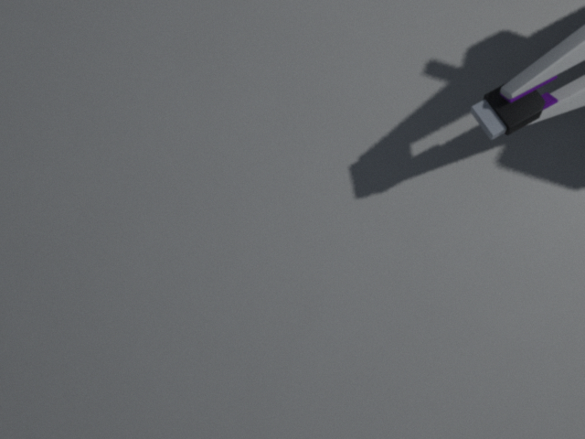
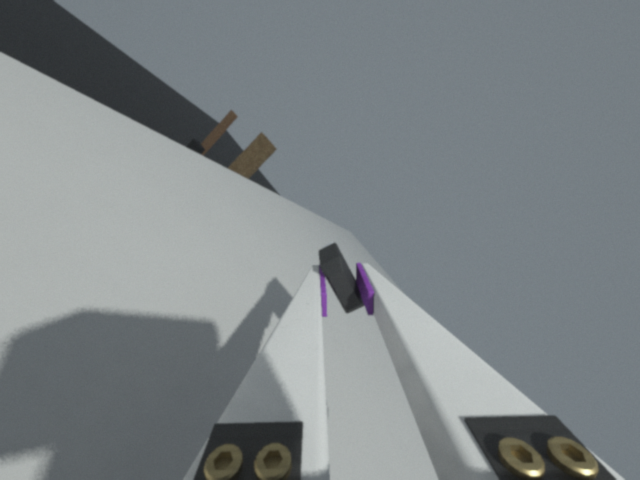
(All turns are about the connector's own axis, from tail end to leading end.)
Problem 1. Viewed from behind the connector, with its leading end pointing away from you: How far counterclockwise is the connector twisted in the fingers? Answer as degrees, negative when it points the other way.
26
